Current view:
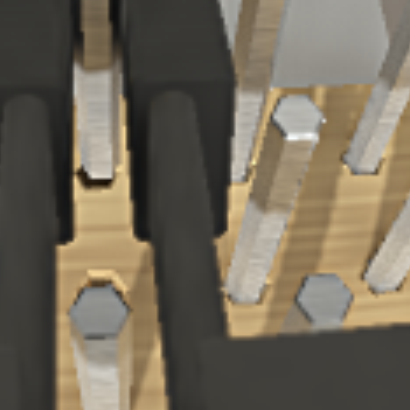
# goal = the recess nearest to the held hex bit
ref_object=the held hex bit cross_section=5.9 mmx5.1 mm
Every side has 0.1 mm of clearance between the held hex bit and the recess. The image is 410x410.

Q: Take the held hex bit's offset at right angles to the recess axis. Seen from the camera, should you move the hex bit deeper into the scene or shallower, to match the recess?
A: Deeper

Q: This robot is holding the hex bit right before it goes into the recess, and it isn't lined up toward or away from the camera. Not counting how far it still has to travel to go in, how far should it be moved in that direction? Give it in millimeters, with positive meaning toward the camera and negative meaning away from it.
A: -2 mm

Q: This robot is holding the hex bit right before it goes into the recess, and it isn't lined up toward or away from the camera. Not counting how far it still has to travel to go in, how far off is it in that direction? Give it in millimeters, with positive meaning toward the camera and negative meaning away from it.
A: +2 mm
